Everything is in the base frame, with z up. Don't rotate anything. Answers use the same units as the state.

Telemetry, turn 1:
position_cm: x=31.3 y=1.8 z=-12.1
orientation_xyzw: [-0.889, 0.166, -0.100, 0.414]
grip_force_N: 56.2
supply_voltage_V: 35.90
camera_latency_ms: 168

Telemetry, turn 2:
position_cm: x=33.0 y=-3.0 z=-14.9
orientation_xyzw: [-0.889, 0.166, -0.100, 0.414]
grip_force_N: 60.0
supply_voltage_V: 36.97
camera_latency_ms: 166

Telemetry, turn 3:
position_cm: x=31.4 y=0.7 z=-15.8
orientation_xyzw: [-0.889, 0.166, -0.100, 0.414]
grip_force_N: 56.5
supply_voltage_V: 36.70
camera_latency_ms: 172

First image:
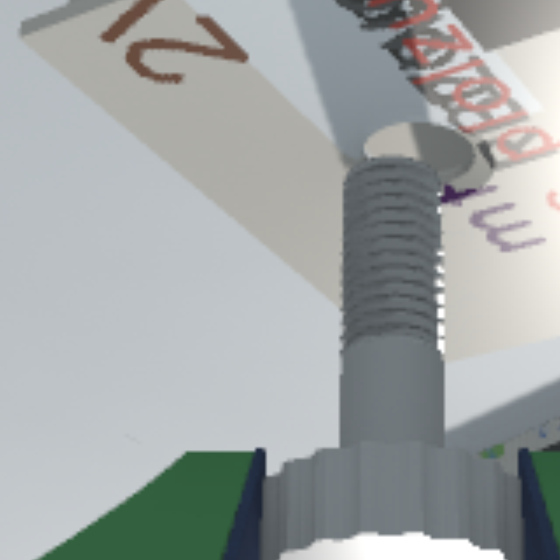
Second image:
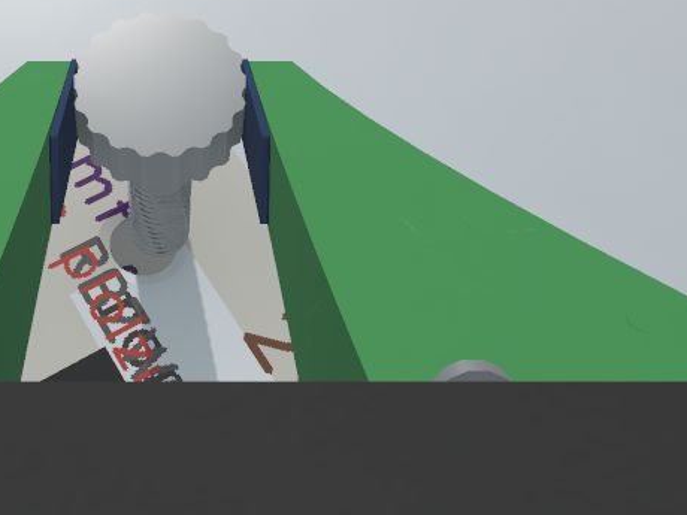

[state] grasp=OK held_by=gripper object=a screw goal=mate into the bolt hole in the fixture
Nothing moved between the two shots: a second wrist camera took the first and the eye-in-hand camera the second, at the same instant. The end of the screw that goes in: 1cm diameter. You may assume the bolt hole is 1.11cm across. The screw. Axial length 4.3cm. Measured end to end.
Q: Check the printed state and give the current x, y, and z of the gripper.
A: x=31.4 y=0.7 z=-15.8

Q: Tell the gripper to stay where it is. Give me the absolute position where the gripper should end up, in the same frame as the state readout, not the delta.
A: x=31.4 y=0.7 z=-15.8
